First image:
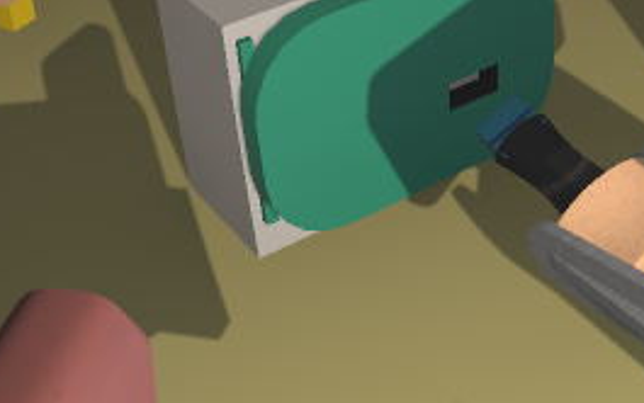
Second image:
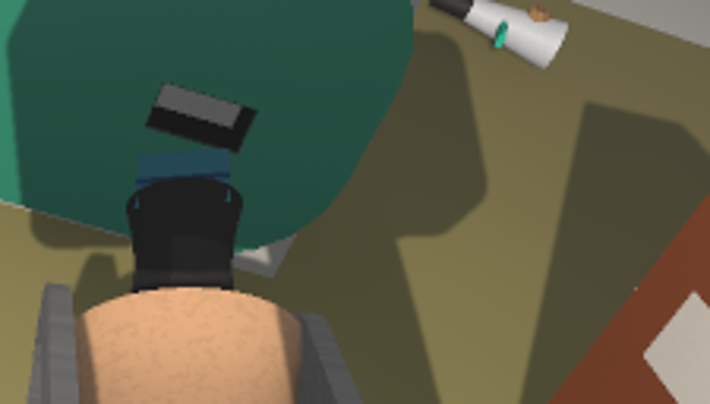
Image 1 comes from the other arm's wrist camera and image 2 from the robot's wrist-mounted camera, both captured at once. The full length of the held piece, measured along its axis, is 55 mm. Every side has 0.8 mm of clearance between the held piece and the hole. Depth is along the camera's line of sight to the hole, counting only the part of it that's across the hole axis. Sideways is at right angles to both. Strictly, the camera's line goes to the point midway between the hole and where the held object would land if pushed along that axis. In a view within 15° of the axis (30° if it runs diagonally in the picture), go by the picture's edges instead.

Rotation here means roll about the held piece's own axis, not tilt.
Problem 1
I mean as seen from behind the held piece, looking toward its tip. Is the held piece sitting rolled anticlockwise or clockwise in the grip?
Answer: Anticlockwise
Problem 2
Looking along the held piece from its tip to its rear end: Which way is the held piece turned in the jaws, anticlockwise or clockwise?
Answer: Clockwise
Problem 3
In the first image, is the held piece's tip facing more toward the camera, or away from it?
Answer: Away
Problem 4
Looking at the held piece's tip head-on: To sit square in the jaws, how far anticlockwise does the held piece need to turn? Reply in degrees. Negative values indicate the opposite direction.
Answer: 17
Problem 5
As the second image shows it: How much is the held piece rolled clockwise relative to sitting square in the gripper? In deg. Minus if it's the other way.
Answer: -17
